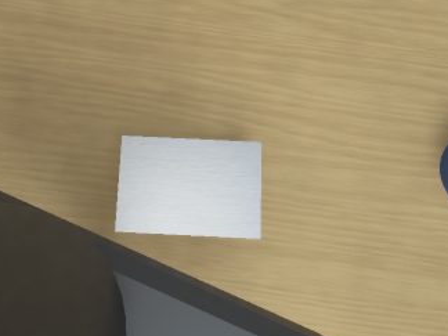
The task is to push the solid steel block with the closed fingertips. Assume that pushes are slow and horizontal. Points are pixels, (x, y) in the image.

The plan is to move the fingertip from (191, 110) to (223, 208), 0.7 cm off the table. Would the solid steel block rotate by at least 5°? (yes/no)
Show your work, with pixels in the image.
In the image, it goes mostly down.
The center of mass is at (188, 188).
The push's line passes right of the center of mass.
Pushing down, right of the center of mass, turns it clockwise.
Answer: yes
